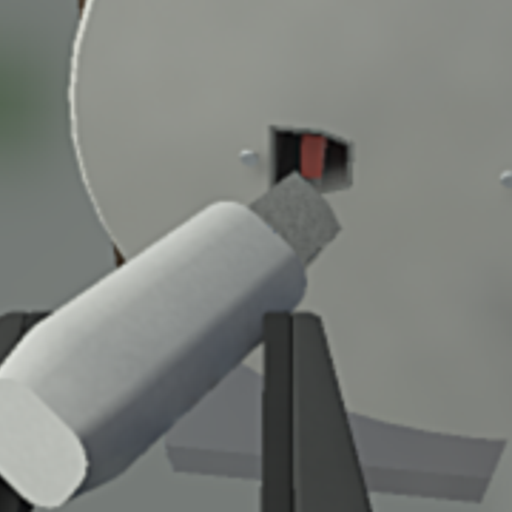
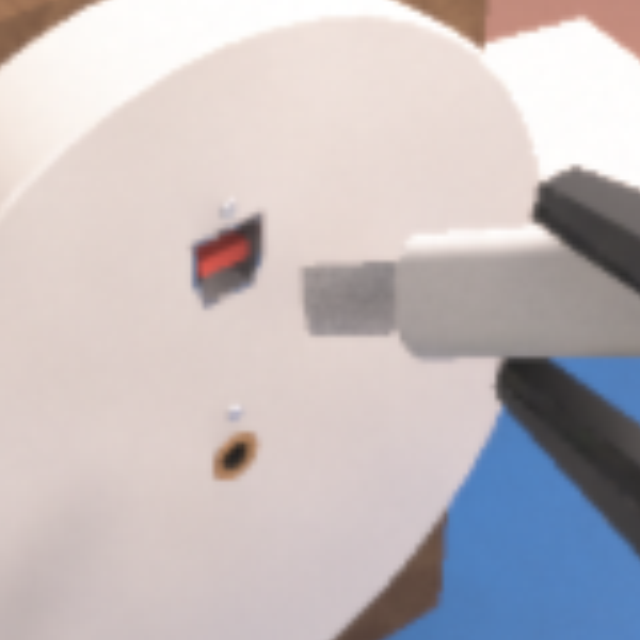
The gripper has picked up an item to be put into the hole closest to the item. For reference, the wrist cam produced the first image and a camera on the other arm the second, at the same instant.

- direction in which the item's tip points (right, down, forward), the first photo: [0.45, -0.34, 0.82]
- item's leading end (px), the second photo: [322, 301]
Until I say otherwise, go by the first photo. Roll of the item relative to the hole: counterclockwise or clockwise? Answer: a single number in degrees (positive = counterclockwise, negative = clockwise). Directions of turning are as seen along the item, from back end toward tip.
-29
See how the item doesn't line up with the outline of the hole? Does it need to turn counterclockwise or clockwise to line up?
counterclockwise
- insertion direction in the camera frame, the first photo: [0.11, -0.71, 0.69]
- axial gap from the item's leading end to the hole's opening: 11.9 mm
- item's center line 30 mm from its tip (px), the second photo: [593, 290]
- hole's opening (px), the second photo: [228, 262]
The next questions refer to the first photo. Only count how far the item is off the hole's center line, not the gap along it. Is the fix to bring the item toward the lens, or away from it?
Away from the lens, 3.1 mm.
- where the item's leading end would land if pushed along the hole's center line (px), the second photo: [251, 252]
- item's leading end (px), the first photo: [302, 220]
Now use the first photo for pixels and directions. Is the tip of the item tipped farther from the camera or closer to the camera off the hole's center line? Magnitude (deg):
farther, 20°
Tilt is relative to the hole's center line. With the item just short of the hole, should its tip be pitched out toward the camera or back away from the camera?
Out toward the camera
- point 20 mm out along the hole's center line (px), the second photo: [351, 348]
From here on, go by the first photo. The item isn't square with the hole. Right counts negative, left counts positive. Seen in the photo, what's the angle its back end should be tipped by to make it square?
-23°
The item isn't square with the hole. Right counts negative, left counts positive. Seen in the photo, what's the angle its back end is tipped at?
23°
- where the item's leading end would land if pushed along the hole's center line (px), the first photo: [313, 141]
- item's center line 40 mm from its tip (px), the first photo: [66, 410]
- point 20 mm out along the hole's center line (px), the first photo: [291, 301]
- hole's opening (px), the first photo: [311, 162]
